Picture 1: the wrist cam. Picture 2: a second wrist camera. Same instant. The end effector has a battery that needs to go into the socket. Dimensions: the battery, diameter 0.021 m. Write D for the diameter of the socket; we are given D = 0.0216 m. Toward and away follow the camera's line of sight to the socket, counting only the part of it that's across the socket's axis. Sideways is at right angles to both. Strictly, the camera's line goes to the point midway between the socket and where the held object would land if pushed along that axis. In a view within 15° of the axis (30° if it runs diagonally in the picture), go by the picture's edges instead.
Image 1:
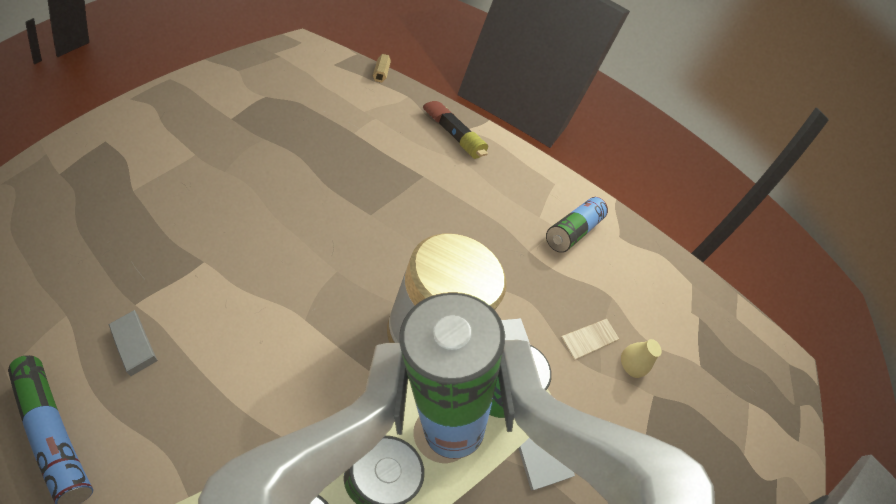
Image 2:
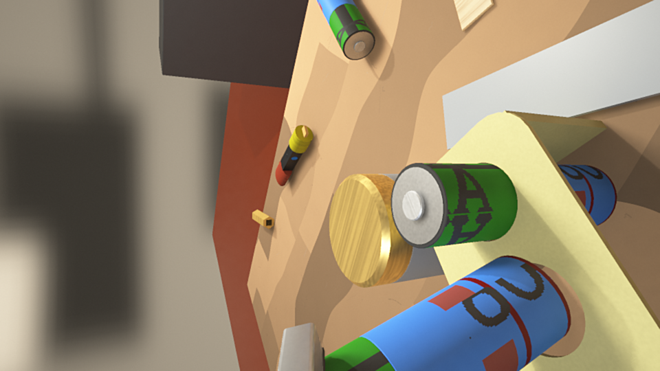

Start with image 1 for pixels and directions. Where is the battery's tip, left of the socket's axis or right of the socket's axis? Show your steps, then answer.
Tip at (454, 430), socket at (443, 434)
Gap along the axis ≈ 3.1 mm
Pushed straight in, it lands at (451, 432)
Its miss has a component of 8.6 px right
Scale that way ≈ 2.71 px/mm
Offset = 8.6 / 2.71 = 3.2 mm
Final answer: right

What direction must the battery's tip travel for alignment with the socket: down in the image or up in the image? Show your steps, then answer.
Tip at (454, 430), socket at (443, 434)
Gap along the axis ≈ 3.1 mm
Pushed straight in, it lands at (451, 432)
Its miss has a component of 2.3 px up in the image
Scale that way ≈ 2.64 px/mm
Offset = 2.3 / 2.64 = 0.9 mm
Final answer: down

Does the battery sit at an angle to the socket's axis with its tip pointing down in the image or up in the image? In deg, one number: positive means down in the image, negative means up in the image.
+1

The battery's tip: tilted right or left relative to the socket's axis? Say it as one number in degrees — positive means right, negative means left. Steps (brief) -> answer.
Tip at (454, 430)
50 mm back along its center line: (453, 374)
If it were straight, that would be at (516, 379)
The difference has a component of 60.0 px left
At about 3.86 px/mm, that's 60.0 / 3.86 = 15.5 mm
Its rear end leans asin(15.5 / 50) = 18° that way, so its tip points right
Final answer: +18
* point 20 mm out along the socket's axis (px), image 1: (461, 419)
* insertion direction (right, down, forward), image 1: [-0.29, 0.62, 0.73]
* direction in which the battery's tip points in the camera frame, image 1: [0.02, 0.66, 0.75]
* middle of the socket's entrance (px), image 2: (536, 308)
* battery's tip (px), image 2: (526, 296)
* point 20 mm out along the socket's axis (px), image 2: (476, 324)
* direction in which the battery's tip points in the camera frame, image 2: [0.87, -0.32, 0.38]
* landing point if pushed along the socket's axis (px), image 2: (534, 294)

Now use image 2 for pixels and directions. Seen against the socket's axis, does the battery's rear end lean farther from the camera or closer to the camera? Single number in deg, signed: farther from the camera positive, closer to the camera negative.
+11
